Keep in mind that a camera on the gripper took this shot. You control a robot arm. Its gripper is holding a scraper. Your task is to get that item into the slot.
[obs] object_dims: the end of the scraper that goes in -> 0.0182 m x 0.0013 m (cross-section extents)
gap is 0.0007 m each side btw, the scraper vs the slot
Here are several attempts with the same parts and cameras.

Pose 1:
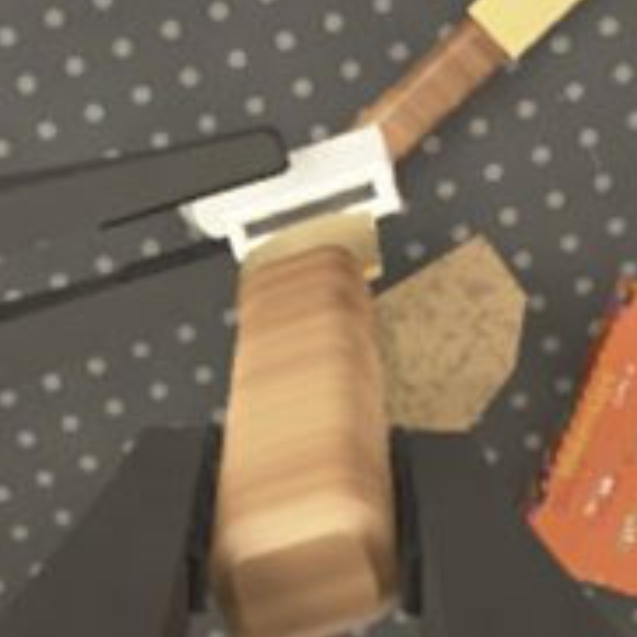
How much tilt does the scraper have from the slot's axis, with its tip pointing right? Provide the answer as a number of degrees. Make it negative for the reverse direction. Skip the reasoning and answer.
0.0
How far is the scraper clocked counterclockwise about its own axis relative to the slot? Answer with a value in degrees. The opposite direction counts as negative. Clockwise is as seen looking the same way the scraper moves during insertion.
0.0
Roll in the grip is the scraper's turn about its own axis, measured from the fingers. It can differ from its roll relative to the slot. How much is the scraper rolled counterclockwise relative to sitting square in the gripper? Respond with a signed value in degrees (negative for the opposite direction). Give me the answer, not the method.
19.2
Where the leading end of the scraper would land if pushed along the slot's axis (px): (308, 214)
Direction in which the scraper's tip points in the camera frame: [0.03, -0.31, 0.95]

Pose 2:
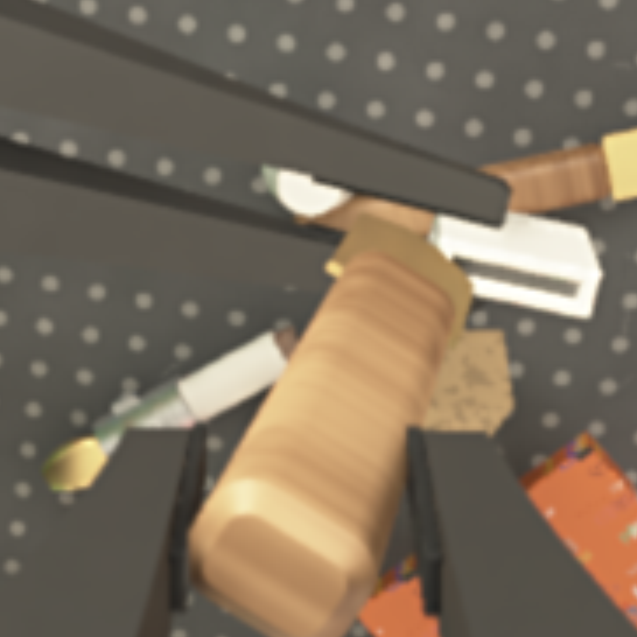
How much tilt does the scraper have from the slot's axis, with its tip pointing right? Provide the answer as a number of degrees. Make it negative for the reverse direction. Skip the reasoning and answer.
5.1
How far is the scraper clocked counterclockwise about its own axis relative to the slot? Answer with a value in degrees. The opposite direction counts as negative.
-19.1
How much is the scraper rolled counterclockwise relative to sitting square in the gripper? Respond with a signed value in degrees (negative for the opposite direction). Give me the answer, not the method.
-30.7
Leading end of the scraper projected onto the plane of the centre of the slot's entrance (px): (421, 214)
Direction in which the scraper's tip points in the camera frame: [0.17, -0.29, 0.94]

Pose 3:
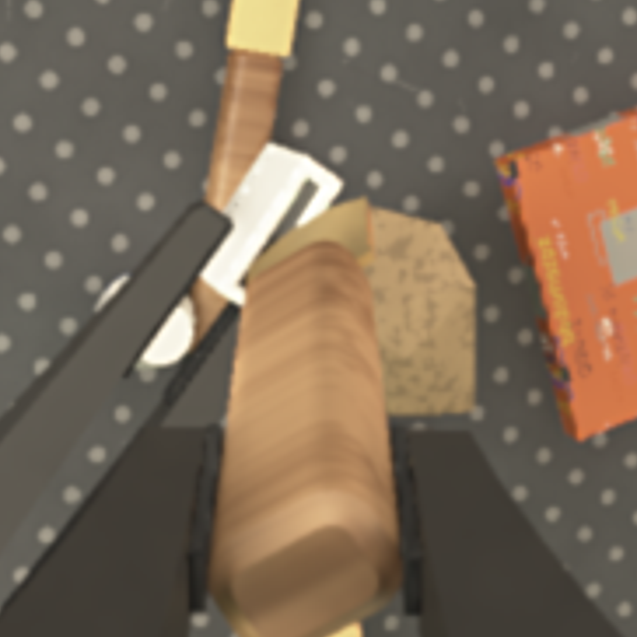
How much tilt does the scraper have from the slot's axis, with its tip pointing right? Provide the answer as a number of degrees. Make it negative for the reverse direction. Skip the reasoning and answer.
12.0
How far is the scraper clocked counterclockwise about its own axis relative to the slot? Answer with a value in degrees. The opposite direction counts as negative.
-23.4
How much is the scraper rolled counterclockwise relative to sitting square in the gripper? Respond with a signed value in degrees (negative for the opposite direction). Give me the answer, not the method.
31.6
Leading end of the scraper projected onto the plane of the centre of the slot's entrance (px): (276, 205)
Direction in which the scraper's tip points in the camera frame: [0.03, -0.31, 0.95]
